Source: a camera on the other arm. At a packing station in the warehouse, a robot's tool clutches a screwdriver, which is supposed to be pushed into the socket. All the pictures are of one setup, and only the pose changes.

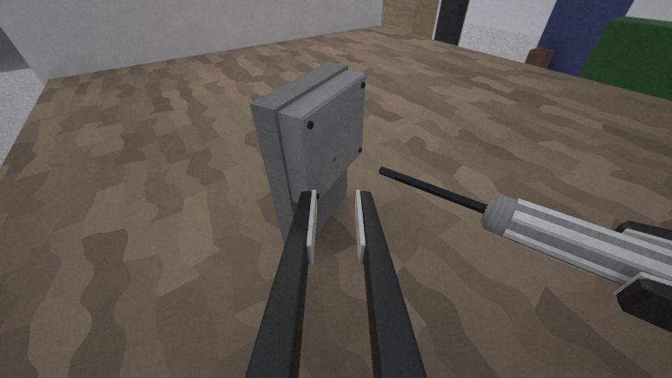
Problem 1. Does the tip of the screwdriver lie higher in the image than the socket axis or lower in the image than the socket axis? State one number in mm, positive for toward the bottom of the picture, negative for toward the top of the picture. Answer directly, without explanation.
-2.6
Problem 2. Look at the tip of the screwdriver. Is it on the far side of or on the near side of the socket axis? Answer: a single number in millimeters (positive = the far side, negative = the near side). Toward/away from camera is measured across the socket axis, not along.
-2.6
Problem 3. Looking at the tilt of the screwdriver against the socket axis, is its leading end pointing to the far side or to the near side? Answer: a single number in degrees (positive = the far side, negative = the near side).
4
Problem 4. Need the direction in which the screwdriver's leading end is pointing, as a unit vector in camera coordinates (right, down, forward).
[-0.81, -0.37, 0.45]

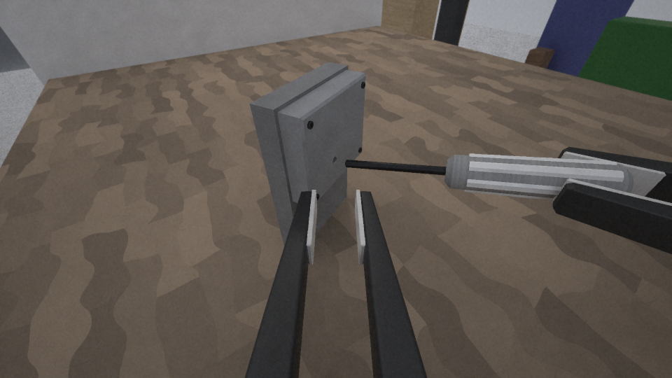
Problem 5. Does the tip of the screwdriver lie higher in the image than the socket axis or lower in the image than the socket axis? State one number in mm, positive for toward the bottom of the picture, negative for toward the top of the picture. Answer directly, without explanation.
-0.2
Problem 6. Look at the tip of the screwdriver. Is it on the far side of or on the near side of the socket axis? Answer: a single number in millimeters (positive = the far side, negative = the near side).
-1.5
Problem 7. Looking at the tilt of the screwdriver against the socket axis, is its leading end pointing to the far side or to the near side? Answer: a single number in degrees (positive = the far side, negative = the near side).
-4
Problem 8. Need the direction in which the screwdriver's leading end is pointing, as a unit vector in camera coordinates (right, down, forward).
[-0.93, -0.11, 0.35]

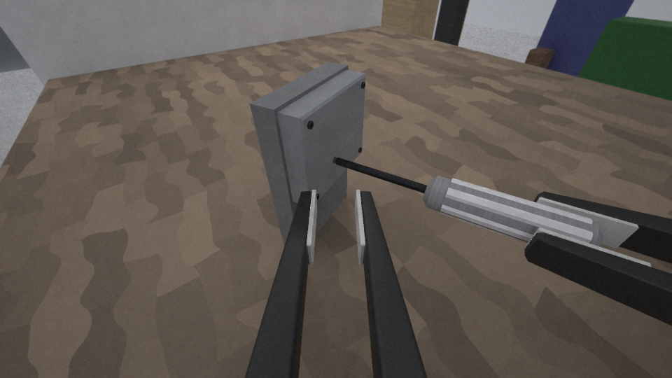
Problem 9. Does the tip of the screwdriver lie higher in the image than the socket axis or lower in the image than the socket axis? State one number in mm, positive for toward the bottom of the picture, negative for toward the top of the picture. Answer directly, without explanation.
0.0
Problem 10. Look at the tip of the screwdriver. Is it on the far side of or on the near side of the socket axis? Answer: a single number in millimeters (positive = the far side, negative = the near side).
0.0
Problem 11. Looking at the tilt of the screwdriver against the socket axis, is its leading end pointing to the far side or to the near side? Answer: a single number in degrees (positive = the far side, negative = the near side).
0
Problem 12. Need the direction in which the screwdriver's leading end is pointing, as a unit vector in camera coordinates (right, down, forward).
[-0.86, -0.32, 0.39]

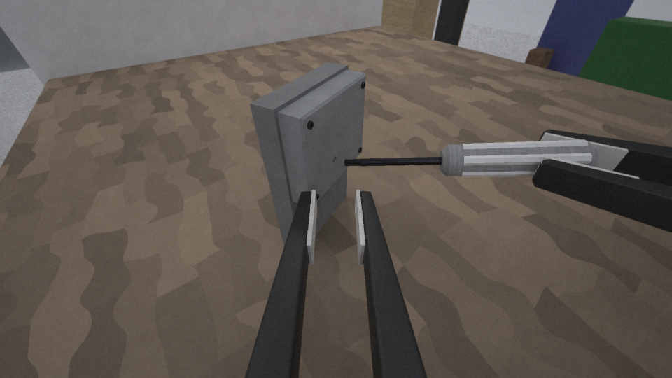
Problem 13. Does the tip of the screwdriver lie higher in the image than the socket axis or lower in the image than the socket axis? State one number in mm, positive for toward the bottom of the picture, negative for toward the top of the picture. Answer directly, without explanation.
-0.4
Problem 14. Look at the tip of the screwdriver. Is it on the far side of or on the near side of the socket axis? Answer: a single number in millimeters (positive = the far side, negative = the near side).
1.4
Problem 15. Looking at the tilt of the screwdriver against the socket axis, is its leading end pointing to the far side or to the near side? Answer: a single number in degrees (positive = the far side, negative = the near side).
-13
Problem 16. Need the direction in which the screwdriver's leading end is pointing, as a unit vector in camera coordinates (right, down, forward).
[-0.98, 0.00, 0.20]
